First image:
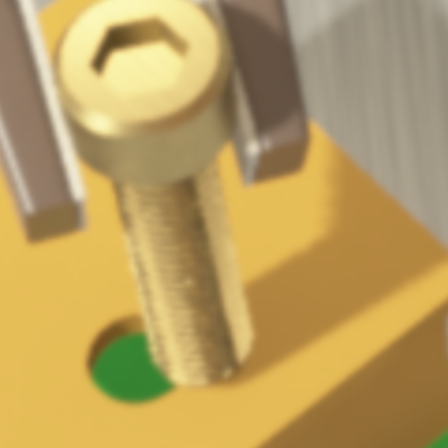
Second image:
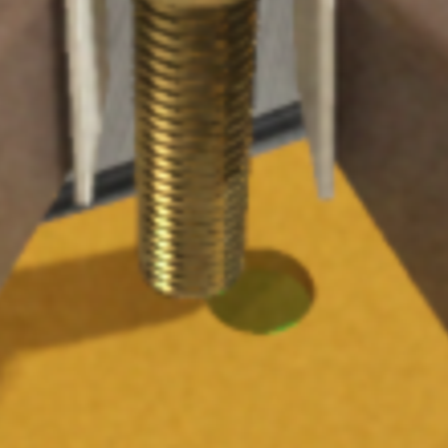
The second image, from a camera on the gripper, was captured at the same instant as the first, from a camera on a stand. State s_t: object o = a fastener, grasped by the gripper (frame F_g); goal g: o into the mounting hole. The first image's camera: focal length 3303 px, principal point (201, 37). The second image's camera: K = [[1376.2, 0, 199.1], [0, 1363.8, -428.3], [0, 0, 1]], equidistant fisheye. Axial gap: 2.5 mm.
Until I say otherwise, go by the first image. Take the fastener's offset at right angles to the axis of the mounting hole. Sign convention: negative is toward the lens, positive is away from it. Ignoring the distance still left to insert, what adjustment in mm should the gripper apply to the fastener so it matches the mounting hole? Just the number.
2

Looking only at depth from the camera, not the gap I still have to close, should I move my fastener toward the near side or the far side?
Toward the far side.
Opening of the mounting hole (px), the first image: (138, 358)
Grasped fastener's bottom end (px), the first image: (202, 346)
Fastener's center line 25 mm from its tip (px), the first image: (177, 231)
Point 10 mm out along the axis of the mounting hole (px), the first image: (127, 314)
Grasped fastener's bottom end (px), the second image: (190, 261)
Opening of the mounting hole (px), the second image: (259, 289)
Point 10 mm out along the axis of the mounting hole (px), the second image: (263, 237)
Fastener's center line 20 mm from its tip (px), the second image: (192, 146)
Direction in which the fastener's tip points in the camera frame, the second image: [-0.01, 0.91, 0.41]
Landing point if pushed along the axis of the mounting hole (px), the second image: (190, 273)
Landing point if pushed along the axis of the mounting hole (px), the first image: (205, 357)
